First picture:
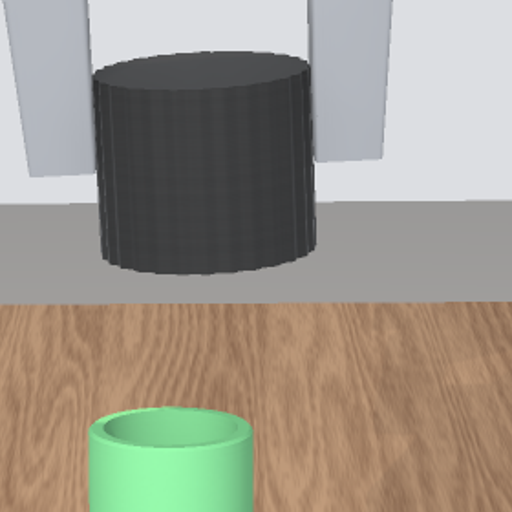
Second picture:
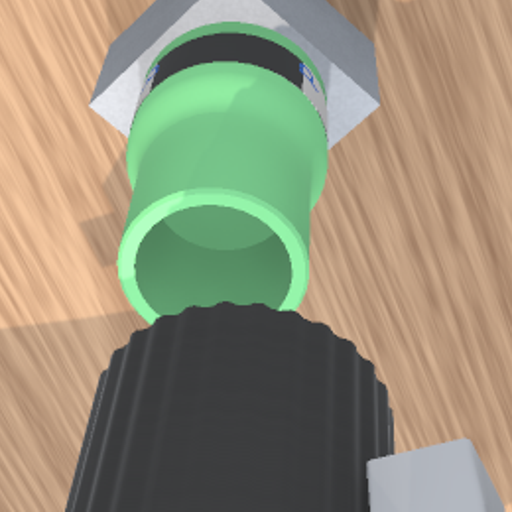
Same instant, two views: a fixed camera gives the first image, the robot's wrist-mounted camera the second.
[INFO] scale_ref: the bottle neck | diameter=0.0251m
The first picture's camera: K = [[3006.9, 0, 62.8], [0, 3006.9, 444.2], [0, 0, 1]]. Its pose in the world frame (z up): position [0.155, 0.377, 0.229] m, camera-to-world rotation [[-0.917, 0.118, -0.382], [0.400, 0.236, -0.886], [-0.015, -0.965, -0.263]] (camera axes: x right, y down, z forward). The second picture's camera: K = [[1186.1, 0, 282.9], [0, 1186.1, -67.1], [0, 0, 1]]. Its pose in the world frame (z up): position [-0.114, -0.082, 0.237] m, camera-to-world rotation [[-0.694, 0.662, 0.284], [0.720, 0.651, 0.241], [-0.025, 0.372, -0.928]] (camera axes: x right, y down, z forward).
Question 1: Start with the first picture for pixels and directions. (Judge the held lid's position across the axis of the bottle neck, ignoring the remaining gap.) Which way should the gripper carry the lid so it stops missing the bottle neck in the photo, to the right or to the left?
It should carry it to the left.
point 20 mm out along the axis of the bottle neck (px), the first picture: (169, 298)
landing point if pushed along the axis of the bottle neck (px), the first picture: (209, 426)
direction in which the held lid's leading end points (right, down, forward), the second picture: [0.05, -0.41, 0.91]
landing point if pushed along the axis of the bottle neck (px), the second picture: (255, 259)
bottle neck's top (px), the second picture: (213, 271)
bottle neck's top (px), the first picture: (170, 427)
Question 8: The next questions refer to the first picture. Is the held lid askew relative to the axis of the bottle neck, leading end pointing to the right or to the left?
right
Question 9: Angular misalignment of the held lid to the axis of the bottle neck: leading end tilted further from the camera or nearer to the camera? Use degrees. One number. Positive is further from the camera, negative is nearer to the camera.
1.6
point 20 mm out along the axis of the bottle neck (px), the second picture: (199, 382)
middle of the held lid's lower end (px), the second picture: (243, 419)
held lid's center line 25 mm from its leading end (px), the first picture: (201, 84)
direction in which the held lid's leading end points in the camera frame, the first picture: [0.06, 0.96, 0.29]
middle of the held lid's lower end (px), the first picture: (208, 249)
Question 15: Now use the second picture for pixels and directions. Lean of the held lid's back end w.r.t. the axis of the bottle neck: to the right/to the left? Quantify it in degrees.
left, 1.4°
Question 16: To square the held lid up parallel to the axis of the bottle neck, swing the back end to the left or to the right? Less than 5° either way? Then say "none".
none
